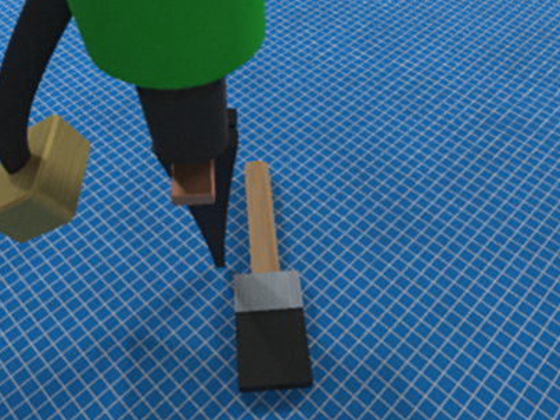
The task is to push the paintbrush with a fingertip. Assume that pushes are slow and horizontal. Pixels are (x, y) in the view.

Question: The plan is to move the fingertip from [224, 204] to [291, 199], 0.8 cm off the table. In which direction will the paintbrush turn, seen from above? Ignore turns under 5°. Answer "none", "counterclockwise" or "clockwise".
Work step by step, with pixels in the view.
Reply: In the view, it goes mostly right.
The center of mass is at [266, 278].
The push's line passes above the center of mass.
Pushing right, above the center of mass, turns it clockwise.
Answer: clockwise
